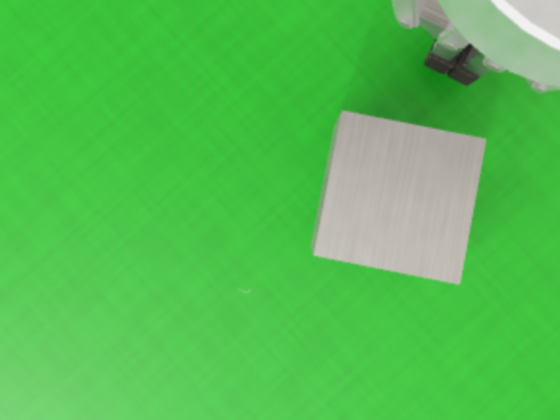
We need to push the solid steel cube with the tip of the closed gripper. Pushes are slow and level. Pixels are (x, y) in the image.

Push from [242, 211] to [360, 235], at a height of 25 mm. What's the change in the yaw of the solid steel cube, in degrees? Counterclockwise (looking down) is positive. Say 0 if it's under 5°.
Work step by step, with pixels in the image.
In the image, it goes mostly right.
The center of mass is at [390, 197].
The push's line passes below the center of mass.
Pushing right, below the center of mass, turns it counterclockwise.
Answer: 26
